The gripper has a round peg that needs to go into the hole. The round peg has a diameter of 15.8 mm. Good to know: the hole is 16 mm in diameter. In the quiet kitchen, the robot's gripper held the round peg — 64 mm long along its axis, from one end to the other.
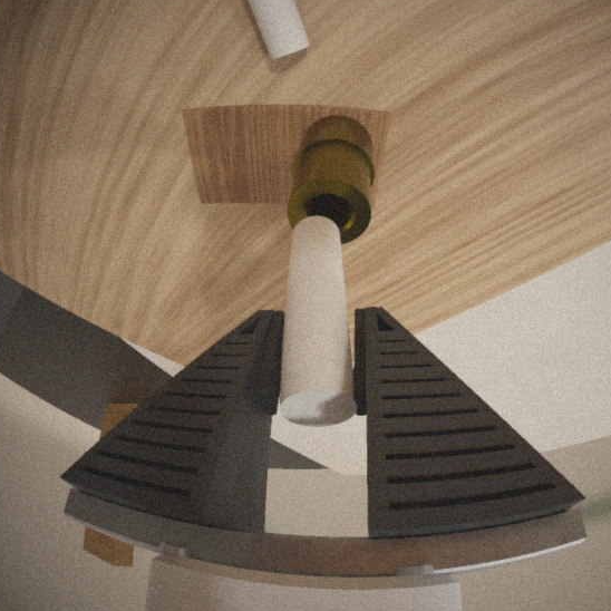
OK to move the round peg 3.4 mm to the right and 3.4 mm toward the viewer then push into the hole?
No. Swing the round peg's back end 3.9 degrees to the left and 9.3 degrees away from the viewer, pivoting on its leading end. Then make that move, and push it straight in.
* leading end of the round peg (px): (316, 236)
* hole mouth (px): (328, 214)
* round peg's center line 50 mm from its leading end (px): (316, 356)
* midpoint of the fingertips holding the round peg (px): (321, 322)
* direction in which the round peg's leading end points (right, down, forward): [-0.12, -0.72, 0.68]
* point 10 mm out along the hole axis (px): (326, 233)
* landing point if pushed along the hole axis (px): (318, 221)
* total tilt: 10.0 degrees
